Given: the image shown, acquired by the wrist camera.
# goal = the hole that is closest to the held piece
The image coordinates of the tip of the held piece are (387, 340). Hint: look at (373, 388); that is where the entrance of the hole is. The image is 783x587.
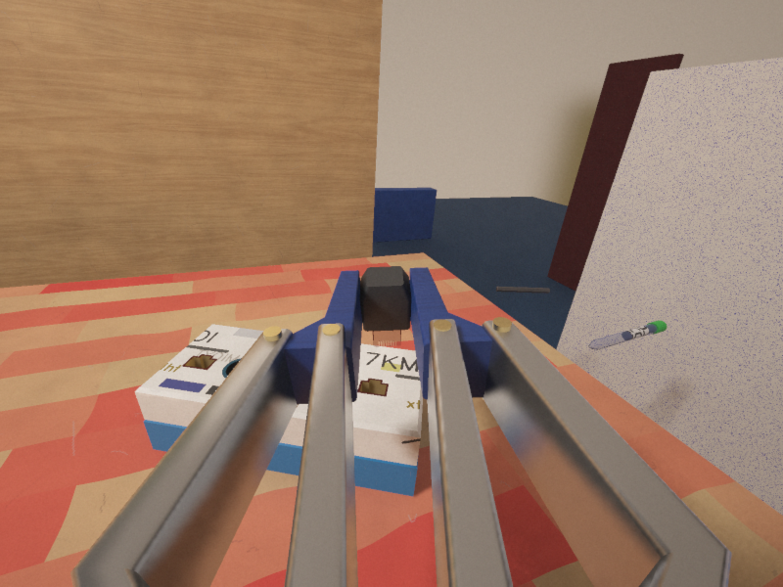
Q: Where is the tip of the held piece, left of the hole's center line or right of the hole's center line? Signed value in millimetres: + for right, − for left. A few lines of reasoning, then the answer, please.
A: Tip at (387, 340), hole at (373, 388)
Gap along the axis ≈ 31.5 mm
Pushed straight in, it lands at (383, 396)
Its miss has a component of 10.6 px right
Scale that way ≈ 2.11 px/mm
Offset = 10.6 / 2.11 = 5.0 mm
=> 5.0
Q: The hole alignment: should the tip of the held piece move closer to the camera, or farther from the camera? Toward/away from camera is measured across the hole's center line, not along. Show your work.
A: Tip at (387, 340), hole at (373, 388)
Gap along the axis ≈ 31.5 mm
Pushed straight in, it lands at (383, 396)
Its miss has a component of 7.6 px closer to the camera
Scale that way ≈ 1.49 px/mm
Offset = 7.6 / 1.49 = 5.1 mm
=> farther
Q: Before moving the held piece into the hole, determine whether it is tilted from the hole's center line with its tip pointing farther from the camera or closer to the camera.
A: farther
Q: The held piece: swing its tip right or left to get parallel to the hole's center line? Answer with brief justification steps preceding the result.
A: Tip at (387, 340)
30 mm back along its center line: (385, 290)
If it were straight, that would be at (391, 275)
The difference has a component of 5.9 px left
At about 2.67 px/mm, that's 5.9 / 2.67 = 2.2 mm
Its upper end leans asin(2.2 / 30) = 4° that way, so its tip points right
=> left
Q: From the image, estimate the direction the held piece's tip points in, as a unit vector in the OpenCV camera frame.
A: [0.04, 0.70, 0.71]
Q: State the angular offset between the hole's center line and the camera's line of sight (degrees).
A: 48°
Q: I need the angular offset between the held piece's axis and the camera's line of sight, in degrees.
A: 37°
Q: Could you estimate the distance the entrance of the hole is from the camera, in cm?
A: 16.9 cm
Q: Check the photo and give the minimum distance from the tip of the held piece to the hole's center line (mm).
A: 7.2 mm
